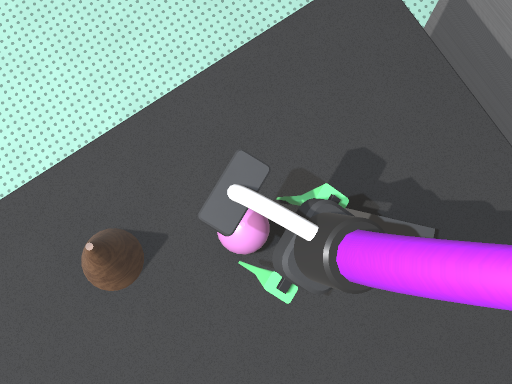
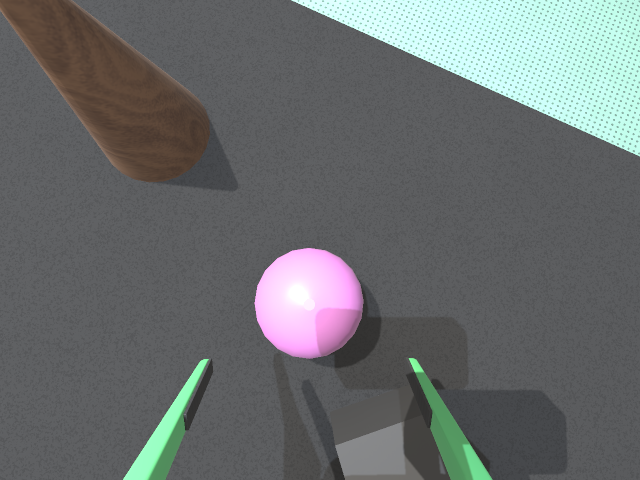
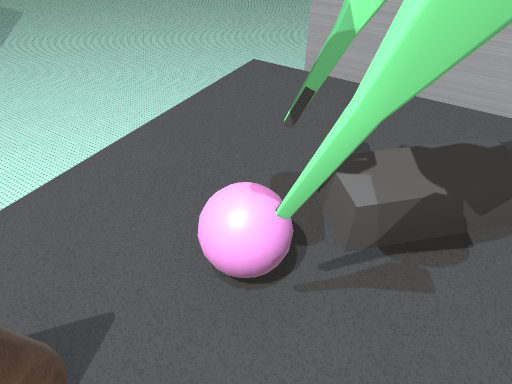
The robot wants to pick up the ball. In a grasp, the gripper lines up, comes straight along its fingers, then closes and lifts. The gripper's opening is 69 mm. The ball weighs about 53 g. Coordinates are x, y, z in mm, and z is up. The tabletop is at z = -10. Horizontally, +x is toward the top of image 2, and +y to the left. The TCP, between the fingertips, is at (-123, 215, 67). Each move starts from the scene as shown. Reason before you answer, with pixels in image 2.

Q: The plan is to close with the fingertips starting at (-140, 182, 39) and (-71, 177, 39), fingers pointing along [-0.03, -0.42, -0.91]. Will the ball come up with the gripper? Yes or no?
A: Open fingertips: (384, 389) and (391, 234)
Their height above the table: 49 mm
Way in: clear.
Between the pads: nothing. They close 11 mm to the side of it.
Answer: No

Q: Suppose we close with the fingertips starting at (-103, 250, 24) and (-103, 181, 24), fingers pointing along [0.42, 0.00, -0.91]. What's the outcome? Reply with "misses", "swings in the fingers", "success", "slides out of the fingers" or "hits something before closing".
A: Open fingertips: (239, 302) and (379, 302)
Their height above the table: 34 mm
Way in: clear.
The fingers overlap it by 21 mm from their tips.
Width at the pads: 53 mm
Once gripped, the pads press on it about 10° from head-on.
Weight: about 53 g
Center of mass: (309, 301)
The pads can hold that.
Answer: success
